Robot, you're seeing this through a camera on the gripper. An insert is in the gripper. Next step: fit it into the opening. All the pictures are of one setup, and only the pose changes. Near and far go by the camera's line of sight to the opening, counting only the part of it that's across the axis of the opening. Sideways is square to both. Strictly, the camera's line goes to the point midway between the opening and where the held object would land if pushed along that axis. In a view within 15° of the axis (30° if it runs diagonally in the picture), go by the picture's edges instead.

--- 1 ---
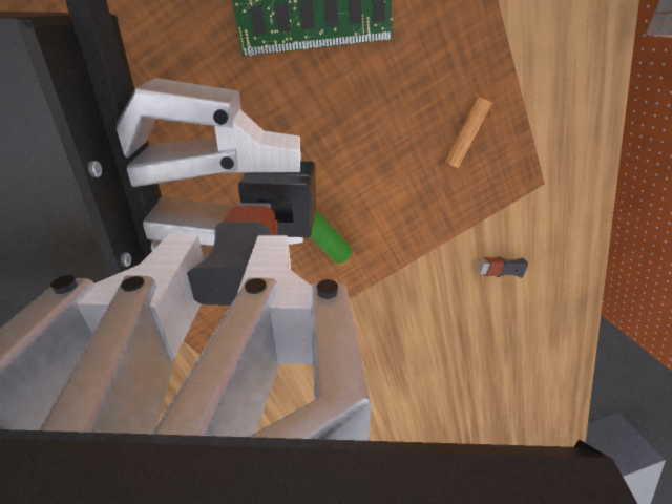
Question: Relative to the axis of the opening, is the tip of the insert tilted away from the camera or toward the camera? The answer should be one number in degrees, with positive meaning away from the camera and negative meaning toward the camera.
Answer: 0
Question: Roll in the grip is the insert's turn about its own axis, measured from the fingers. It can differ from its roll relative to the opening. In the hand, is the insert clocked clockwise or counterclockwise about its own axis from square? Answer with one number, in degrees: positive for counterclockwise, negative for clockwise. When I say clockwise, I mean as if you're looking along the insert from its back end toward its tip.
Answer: 0
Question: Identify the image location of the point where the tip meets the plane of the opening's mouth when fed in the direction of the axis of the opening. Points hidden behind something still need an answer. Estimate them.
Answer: (256, 210)
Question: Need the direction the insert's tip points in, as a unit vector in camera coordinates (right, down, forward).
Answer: [0.03, -0.54, 0.84]

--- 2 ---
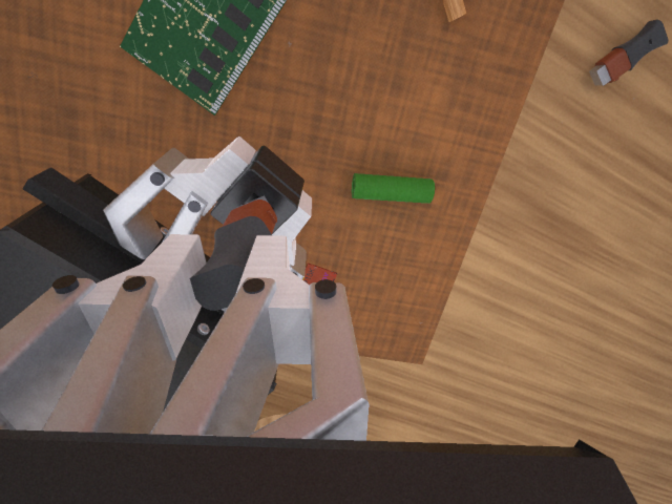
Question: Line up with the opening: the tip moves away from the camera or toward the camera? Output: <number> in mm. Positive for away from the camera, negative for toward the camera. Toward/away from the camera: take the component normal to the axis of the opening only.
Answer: 1.3
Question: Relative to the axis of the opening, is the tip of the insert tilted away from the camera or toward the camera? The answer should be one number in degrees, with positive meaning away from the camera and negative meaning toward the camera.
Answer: 0
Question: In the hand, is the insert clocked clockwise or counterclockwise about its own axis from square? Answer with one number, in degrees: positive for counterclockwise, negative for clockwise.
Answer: 24
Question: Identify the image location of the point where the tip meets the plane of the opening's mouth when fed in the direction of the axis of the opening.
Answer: (256, 209)
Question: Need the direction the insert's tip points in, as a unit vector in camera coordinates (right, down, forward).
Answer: [0.04, -0.57, 0.82]

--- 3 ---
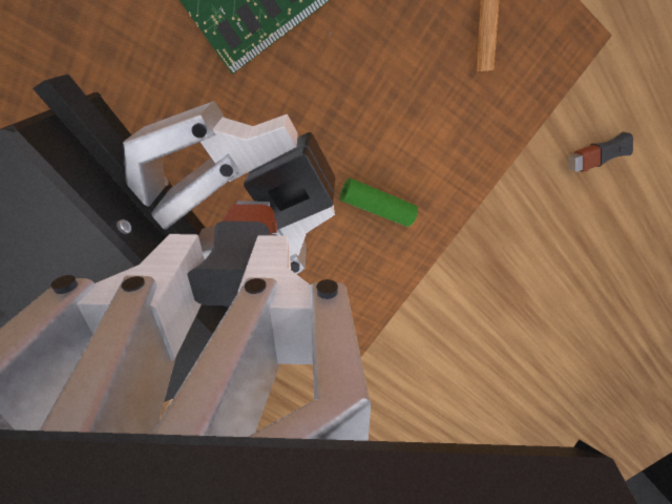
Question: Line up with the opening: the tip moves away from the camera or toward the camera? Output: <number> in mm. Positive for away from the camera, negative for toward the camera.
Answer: -9.5
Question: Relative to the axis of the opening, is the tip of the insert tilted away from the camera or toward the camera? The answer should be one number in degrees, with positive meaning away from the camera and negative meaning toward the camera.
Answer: 1
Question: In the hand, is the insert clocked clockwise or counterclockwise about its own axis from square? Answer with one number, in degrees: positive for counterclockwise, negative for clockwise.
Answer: 0
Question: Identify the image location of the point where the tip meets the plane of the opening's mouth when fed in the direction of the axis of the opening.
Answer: (256, 208)
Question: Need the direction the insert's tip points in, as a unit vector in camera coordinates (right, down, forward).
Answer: [0.03, -0.56, 0.83]

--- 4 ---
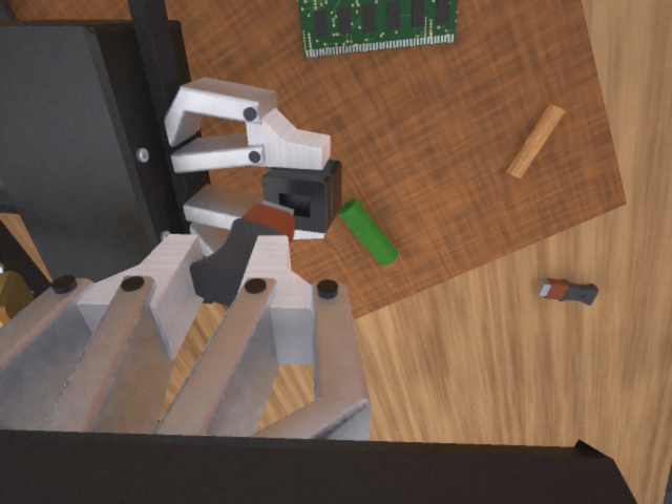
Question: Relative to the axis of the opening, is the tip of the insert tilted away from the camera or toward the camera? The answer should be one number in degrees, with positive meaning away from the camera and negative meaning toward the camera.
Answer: 1
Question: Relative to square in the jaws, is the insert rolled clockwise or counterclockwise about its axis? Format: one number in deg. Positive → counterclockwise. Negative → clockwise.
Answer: -12
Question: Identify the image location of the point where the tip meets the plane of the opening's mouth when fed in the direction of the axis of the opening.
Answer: (289, 200)
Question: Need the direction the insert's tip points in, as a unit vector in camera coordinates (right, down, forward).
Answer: [0.23, -0.53, 0.82]

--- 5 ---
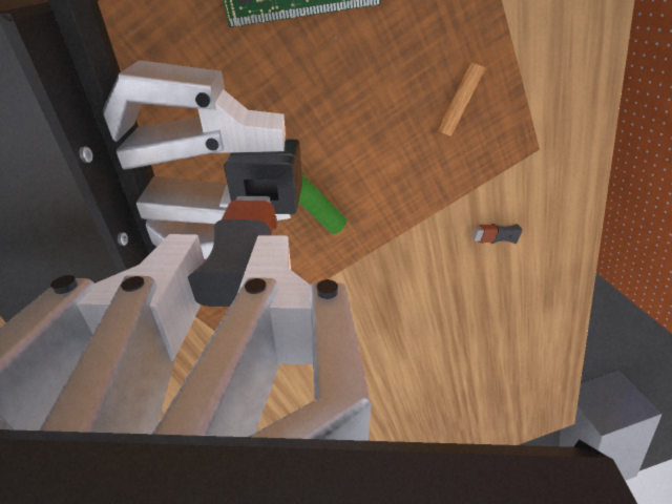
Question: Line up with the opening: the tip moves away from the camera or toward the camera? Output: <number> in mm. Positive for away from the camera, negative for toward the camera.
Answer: 0.0
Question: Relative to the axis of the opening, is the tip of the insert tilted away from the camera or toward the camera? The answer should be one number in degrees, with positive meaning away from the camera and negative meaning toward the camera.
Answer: 0
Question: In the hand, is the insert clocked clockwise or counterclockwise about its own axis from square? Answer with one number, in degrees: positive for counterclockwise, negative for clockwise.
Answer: 0
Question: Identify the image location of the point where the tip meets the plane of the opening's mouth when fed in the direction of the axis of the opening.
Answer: (261, 190)
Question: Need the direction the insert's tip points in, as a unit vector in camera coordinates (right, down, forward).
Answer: [0.04, -0.62, 0.79]

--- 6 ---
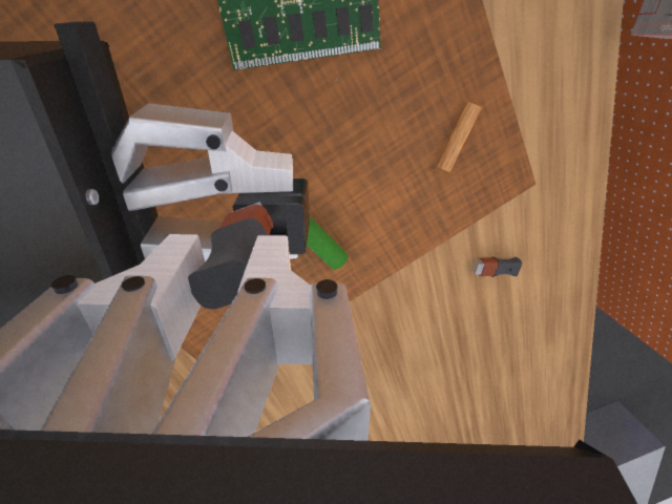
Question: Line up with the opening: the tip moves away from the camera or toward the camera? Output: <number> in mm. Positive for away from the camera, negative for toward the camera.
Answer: 3.4
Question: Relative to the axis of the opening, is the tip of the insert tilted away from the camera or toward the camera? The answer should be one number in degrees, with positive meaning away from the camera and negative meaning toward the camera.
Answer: 3
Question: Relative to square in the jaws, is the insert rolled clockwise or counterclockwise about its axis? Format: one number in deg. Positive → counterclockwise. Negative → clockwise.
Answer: 20
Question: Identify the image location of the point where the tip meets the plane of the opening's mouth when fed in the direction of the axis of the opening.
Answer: (251, 214)
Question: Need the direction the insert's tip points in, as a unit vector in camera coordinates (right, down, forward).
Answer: [-0.02, -0.51, 0.86]

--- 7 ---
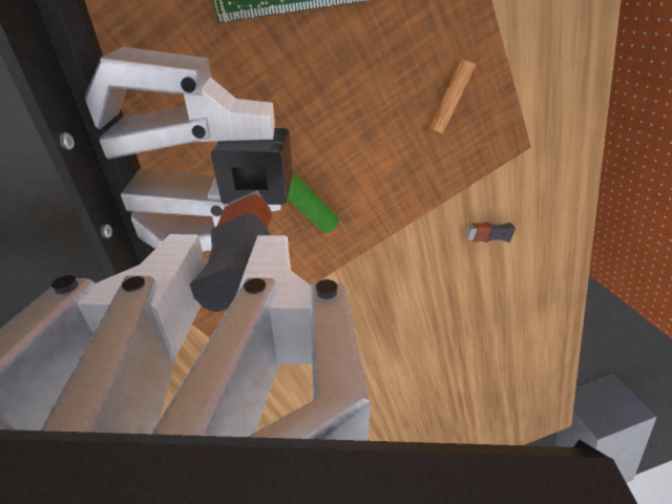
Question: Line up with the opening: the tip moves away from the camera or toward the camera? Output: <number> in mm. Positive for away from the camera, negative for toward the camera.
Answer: -3.4
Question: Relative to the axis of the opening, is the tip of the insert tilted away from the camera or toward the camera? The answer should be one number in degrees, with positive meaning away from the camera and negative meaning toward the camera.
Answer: -1
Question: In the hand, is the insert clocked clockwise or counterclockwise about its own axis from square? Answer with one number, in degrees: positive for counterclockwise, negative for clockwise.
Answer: 24
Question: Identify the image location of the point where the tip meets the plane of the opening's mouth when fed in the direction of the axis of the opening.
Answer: (255, 190)
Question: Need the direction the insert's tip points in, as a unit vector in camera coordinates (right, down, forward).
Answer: [-0.01, -0.63, 0.78]
